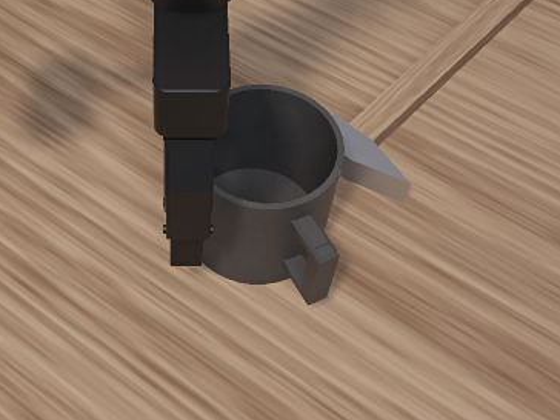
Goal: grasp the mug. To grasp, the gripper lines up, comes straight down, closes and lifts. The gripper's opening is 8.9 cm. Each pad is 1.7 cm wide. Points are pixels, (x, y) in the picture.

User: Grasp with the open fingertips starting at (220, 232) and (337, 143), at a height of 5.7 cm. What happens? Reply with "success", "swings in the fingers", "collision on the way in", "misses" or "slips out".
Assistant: success
